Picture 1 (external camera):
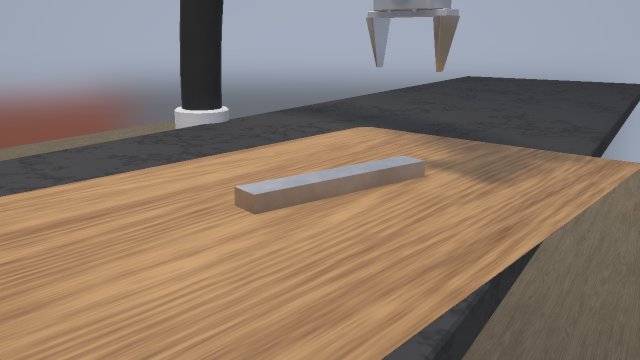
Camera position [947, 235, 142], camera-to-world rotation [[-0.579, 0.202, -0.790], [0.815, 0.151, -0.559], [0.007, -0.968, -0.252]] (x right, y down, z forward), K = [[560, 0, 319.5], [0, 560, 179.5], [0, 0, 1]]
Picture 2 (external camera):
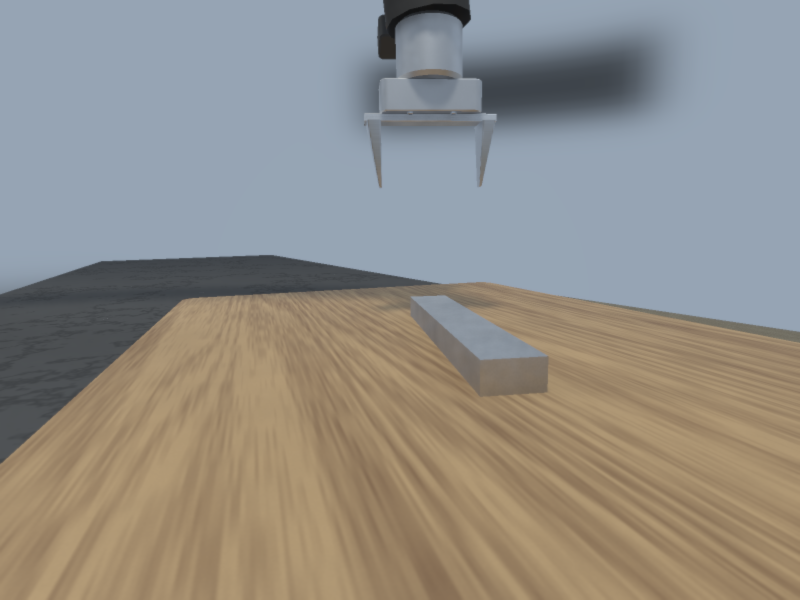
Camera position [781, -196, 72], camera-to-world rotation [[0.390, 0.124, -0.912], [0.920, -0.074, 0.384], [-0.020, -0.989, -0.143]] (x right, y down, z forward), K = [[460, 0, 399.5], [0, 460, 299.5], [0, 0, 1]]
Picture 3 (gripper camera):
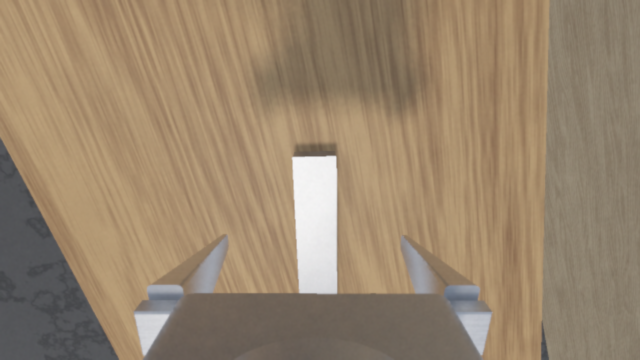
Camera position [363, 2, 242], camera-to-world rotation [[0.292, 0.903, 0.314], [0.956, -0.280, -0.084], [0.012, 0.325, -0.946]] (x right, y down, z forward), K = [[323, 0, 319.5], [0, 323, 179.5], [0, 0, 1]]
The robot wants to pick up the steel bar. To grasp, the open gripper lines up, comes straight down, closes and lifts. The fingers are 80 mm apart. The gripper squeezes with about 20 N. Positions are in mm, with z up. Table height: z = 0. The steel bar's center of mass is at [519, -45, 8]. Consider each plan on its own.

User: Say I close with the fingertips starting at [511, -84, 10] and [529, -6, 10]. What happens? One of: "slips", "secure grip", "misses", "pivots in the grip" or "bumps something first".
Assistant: secure grip

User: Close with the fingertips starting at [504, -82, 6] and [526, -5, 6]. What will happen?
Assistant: It's held firmly, and lifts cleanly.

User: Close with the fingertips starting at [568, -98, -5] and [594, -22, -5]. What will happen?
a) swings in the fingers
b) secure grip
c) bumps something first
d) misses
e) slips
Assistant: c
